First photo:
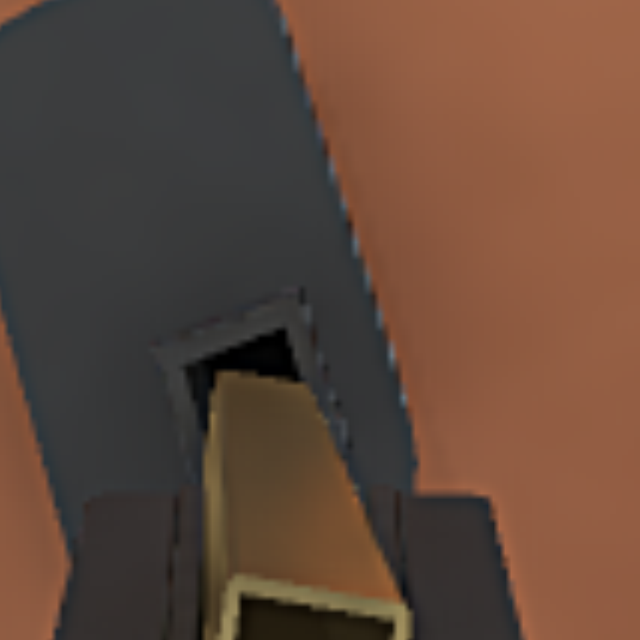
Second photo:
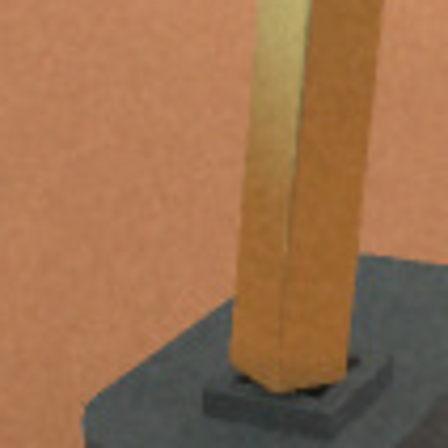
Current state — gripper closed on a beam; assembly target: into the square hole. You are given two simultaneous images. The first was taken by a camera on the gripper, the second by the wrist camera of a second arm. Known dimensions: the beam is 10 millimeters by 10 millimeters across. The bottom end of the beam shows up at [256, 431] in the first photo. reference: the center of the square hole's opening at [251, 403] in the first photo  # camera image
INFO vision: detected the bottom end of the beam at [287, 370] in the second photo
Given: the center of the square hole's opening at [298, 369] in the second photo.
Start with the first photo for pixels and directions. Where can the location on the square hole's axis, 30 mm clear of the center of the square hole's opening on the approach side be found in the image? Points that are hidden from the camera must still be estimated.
[244, 495]
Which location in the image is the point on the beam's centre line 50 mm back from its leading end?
[272, 516]
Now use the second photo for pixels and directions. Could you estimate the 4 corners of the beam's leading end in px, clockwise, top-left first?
[227, 361], [299, 349], [347, 379], [274, 393]
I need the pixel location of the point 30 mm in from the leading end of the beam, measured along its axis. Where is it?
[310, 111]
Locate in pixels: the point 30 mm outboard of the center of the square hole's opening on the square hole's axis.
[287, 117]
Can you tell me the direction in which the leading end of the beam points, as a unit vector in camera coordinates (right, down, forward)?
[-0.11, 0.95, 0.30]
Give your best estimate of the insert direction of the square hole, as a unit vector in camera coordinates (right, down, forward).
[0.01, 0.93, 0.37]
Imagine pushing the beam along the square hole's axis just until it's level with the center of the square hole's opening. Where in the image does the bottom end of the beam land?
[287, 377]
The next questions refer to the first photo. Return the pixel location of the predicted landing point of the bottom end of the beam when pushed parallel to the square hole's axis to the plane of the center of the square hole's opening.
[257, 428]
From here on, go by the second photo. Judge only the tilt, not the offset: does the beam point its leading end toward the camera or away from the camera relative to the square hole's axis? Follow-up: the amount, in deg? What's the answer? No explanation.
Toward, 3°
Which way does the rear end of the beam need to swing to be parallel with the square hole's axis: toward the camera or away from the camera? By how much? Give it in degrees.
Toward, 3°
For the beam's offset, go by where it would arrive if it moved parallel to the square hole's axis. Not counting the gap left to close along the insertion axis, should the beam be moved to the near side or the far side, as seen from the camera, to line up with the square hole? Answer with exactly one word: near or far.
far
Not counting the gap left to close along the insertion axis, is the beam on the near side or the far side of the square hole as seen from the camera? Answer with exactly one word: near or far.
near
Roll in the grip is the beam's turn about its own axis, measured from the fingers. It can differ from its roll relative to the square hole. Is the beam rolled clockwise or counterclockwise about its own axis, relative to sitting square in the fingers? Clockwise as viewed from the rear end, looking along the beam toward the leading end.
Clockwise
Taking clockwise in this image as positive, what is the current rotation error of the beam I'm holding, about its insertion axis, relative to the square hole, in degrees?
+28°
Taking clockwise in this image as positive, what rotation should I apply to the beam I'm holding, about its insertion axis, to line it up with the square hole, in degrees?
-28°
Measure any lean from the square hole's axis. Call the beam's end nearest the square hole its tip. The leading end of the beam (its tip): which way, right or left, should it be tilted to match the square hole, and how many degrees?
Right, 7°
